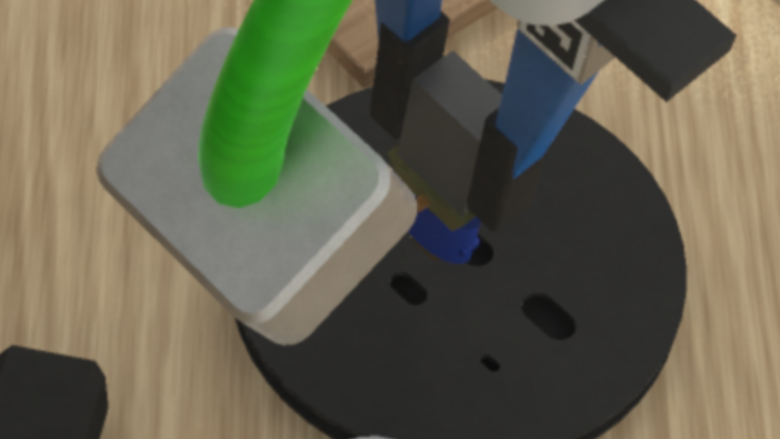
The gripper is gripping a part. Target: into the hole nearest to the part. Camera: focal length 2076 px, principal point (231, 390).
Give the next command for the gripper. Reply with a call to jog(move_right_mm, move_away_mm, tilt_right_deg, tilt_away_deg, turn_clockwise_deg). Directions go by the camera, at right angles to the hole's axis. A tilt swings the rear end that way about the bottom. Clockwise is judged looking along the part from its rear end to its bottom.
jog(-3.6, -2.6, -3, 2, 0)
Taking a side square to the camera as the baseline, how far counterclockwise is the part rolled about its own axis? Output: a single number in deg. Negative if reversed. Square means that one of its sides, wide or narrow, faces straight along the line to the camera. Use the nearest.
-34
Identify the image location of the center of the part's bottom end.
(429, 243)
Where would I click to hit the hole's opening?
(408, 288)
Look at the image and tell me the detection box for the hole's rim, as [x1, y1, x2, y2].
[389, 272, 427, 305]
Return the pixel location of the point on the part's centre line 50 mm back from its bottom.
(460, 124)
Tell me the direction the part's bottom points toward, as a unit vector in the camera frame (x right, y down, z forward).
[-0.05, 0.45, 0.89]
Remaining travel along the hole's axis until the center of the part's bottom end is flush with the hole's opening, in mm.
16.5 mm
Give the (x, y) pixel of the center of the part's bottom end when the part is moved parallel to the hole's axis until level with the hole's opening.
(424, 281)
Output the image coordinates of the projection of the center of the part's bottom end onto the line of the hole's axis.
(413, 250)
